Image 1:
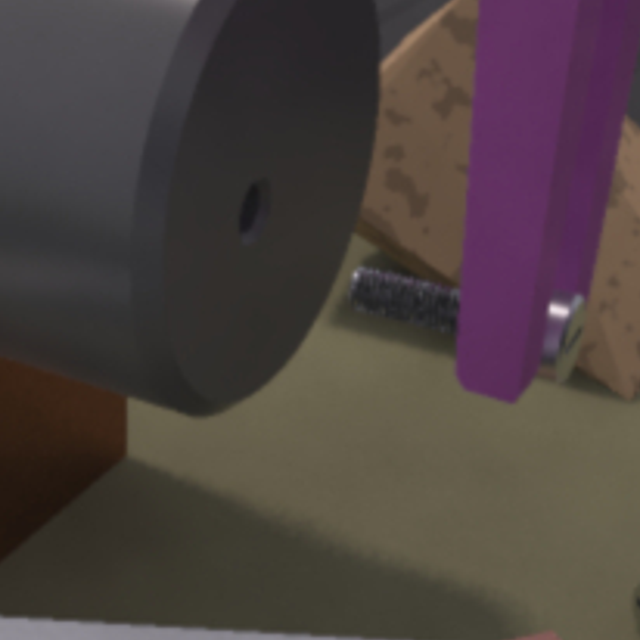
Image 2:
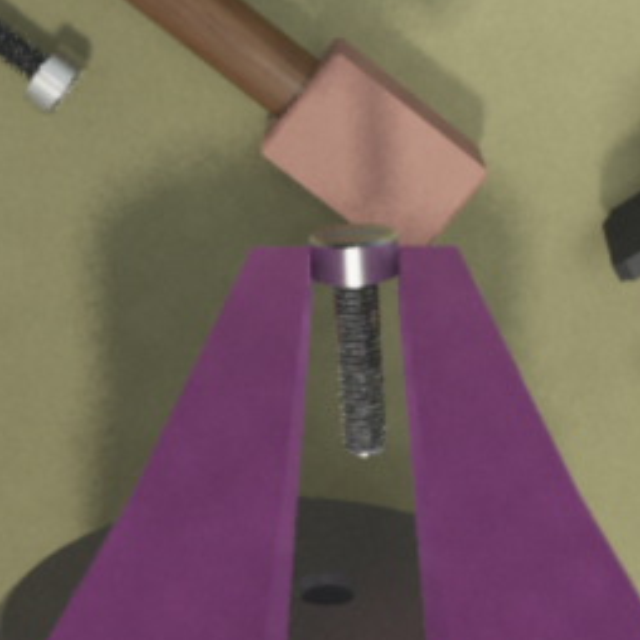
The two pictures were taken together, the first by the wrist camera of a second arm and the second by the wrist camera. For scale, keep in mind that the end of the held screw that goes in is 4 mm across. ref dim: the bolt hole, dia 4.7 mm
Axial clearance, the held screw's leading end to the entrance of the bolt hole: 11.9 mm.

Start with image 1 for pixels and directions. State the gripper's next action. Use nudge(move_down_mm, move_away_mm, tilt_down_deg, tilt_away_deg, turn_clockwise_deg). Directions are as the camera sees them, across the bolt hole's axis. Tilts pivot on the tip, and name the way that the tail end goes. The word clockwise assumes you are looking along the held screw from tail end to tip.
nudge(-4.4, 1.5, 1, -3, 0)
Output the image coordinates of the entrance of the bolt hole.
(255, 210)
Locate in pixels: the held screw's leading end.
(356, 287)
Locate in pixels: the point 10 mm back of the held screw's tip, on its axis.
(466, 313)
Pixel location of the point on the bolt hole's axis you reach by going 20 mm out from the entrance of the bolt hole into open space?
(461, 262)
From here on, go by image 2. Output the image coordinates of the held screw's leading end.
(364, 447)
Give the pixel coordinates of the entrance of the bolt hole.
(327, 588)
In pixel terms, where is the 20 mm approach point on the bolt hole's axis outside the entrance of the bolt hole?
(325, 371)
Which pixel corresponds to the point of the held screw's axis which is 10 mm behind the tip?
(358, 338)
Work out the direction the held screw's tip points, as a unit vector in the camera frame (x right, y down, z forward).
[0.05, 0.96, 0.27]
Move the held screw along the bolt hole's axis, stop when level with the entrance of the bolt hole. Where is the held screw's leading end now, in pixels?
(365, 571)
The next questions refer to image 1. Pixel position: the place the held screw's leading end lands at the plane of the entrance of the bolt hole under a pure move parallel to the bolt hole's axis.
(236, 255)
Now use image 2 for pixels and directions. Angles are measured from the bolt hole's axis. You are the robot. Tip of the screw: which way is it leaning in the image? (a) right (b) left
a
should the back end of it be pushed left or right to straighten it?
right
